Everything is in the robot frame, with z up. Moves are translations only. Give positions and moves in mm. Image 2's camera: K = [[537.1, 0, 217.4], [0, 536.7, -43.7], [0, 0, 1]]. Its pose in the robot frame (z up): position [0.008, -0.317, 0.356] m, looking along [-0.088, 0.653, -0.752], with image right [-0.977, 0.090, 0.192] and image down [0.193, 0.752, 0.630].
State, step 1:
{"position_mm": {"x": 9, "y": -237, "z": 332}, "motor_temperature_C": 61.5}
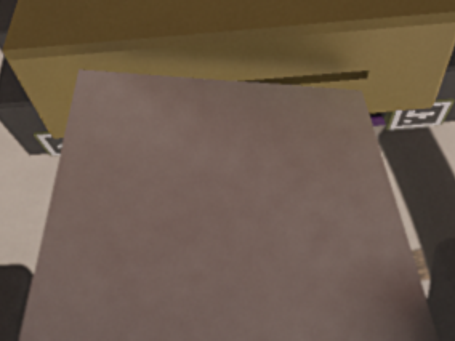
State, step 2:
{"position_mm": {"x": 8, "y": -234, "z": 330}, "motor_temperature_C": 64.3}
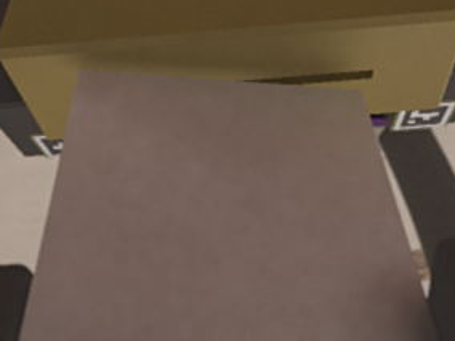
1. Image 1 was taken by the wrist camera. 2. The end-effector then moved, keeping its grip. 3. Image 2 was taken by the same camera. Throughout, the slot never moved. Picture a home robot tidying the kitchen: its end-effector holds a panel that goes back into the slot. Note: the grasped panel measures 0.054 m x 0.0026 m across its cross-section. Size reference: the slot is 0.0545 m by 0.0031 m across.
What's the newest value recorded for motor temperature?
64.3 C

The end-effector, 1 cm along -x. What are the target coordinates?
{"x": -2, "y": -234, "z": 330}
